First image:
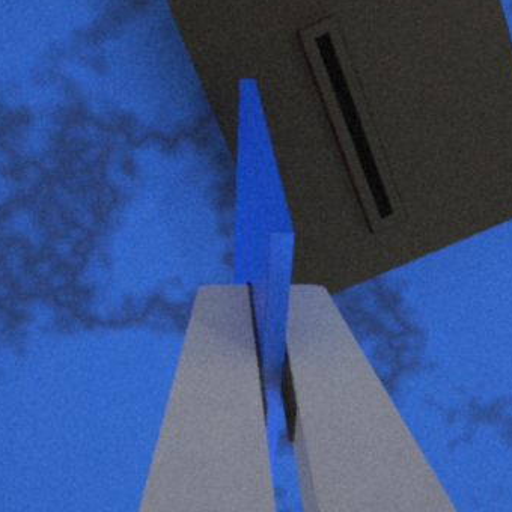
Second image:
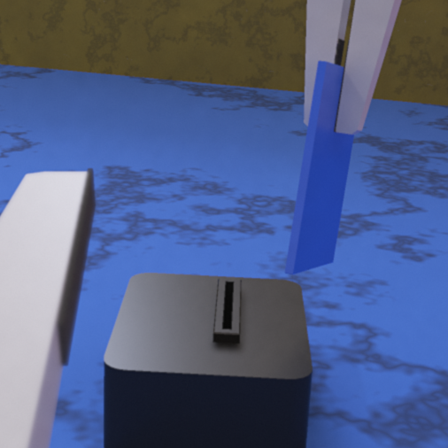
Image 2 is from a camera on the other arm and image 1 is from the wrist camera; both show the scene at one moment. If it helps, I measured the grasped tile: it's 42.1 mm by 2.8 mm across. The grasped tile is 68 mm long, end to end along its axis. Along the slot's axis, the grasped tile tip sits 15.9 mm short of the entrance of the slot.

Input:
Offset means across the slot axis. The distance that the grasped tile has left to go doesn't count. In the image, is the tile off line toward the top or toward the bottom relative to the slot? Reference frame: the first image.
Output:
Toward the bottom
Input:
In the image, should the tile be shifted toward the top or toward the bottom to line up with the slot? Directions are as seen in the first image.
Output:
Toward the top
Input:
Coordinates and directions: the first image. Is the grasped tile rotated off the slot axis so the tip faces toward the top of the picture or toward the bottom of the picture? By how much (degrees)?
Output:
12° up
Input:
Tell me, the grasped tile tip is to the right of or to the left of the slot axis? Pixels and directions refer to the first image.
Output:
left
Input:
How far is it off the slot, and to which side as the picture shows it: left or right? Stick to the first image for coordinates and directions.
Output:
25.7 mm to the left
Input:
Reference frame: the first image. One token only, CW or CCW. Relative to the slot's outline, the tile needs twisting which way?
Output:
CCW
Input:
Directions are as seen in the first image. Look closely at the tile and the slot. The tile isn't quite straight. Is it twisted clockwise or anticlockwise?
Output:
clockwise
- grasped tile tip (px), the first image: [243, 184]
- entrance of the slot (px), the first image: [355, 129]
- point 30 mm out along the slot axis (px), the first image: [390, 145]
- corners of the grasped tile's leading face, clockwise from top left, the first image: [239, 78], [254, 78], [246, 274], [233, 274]
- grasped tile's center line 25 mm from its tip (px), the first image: [250, 237]
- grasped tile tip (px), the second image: [310, 267]
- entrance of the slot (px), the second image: [228, 303]
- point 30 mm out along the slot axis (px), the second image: [232, 222]
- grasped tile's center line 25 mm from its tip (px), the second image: [321, 195]
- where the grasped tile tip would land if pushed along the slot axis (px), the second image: [306, 310]
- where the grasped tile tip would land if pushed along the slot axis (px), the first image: [238, 172]
